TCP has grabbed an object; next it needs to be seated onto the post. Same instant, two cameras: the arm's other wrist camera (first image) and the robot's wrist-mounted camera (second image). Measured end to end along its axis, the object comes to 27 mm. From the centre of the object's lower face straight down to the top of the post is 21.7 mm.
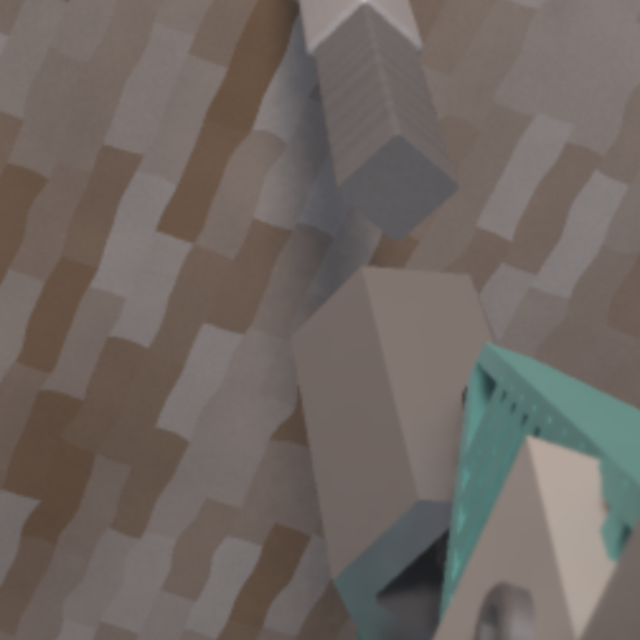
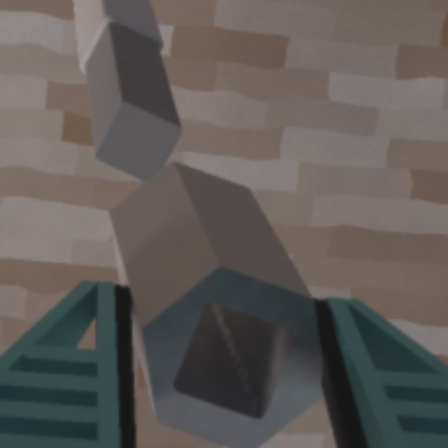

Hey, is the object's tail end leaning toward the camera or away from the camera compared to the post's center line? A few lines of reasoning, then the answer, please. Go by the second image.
Leading end at [184, 237]
20 mm back along its center line: [220, 324]
If it were straight, that would be at [208, 339]
The difference has a component of 11.4 px toward the camera
At about 8.65 px/mm, that's 11.4 / 8.65 = 1.3 mm
Its tail end leans asin(1.3 / 20) = 4° that way, so its leading end points away from the camera
Answer: toward
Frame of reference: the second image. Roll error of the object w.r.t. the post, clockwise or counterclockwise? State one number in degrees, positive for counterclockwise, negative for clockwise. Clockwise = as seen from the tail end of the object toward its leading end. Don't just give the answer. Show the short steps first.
Across its leading end, its midline runs from [113, 212] to [255, 262]
Matched to the post, that would run from [115, 206] to [252, 268]
So it's rolled about 5° counterclockwise
Answer: +5
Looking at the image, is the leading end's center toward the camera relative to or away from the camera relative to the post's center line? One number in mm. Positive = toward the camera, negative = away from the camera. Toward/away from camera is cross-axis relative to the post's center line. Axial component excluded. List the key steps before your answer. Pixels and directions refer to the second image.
The second image: leading end at [184, 237], post at [138, 143]
The first image: leading end at [396, 343], post at [397, 188]
Let g be the gap along the axis, d the offset away from the second image's camera, and s the offset to the right in the second image
s ≈ 3.2 mm
In the second image it looks 11.7 mm out along the axis: 0.44 g + 0.9 d - 0.02 s = 11.7
In the first image it looks 13.6 mm out along the axis: 0.54 g - 0.27 d + 0.8 s = 13.6
Solving: g = 21.7 mm, d = 2.5 mm
Answer: -2.5
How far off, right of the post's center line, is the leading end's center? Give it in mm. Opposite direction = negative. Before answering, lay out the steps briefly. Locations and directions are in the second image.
Leading end at [184, 237], post at [138, 143]
Gap along the axis ≈ 21.7 mm
Pushed straight on, it lands at [164, 155]
Its miss has a component of 23.0 px right
Scale that way ≈ 7.13 px/mm
Offset = 23.0 / 7.13 = 3.2 mm
Answer: +3.2
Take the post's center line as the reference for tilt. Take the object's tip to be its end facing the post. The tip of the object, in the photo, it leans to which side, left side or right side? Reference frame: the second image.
left
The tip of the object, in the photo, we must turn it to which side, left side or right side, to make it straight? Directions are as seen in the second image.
right
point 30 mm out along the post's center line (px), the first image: [441, 375]
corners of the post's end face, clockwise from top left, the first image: [333, 190], [397, 132], [461, 187], [397, 243]
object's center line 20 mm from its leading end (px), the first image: [442, 517]
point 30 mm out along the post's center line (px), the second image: [162, 262]
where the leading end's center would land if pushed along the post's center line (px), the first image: [371, 213]
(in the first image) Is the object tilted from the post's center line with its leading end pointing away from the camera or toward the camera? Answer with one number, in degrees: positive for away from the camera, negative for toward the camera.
-5
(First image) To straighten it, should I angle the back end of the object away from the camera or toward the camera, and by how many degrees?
Toward the camera, 5 degrees
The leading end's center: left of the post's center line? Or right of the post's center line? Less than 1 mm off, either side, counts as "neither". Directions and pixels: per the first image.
left
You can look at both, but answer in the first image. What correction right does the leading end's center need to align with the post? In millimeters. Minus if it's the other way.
+3.3
